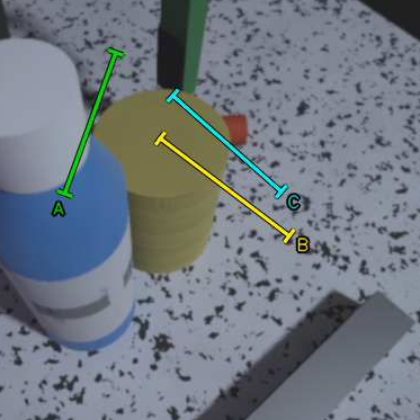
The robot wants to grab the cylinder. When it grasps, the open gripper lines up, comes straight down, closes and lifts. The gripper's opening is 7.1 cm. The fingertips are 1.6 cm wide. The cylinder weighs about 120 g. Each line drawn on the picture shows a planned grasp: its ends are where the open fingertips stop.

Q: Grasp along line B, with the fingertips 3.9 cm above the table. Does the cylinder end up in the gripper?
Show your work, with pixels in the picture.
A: Open fingertips: (160, 138) and (289, 235)
Way in: a finger hits the cylinder at (167, 89).
Answer: No.
